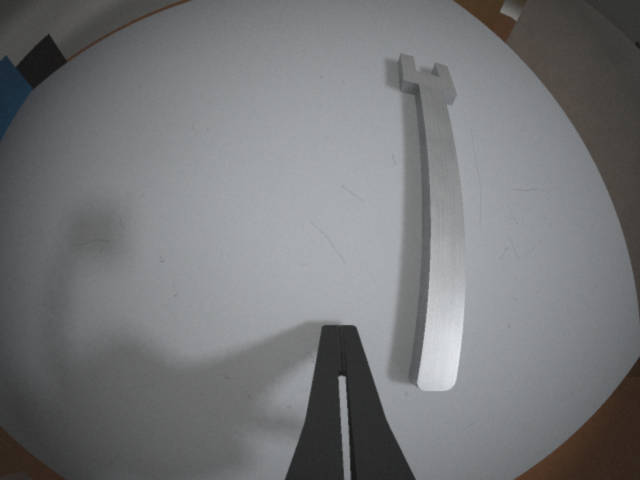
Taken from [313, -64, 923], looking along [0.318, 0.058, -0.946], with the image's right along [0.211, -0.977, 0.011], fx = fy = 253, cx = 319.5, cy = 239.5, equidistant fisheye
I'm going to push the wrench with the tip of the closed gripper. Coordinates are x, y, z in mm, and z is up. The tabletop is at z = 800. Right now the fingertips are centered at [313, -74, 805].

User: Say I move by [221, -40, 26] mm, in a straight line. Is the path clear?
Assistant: Yes.

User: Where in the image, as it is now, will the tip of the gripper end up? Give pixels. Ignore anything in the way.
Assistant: [432, 46]

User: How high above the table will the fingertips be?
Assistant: 31 mm
